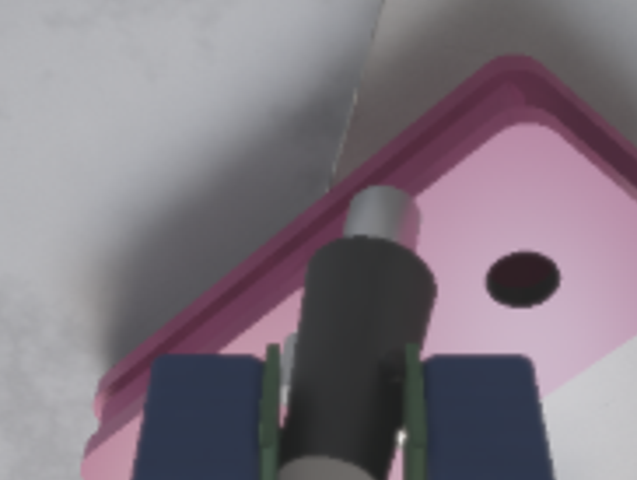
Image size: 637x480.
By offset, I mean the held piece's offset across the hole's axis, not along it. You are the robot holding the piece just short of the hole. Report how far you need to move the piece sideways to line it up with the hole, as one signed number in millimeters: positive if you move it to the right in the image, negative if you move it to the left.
+16.6 mm
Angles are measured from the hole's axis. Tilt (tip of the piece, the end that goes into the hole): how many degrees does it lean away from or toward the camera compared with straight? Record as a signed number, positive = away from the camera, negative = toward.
-3°
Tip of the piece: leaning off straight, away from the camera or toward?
Toward
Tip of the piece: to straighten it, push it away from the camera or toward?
Away
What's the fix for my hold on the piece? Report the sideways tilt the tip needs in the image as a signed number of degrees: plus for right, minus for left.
-10°
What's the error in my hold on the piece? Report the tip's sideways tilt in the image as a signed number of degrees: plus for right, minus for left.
10°
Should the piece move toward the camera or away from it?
away
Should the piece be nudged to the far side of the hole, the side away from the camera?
Yes
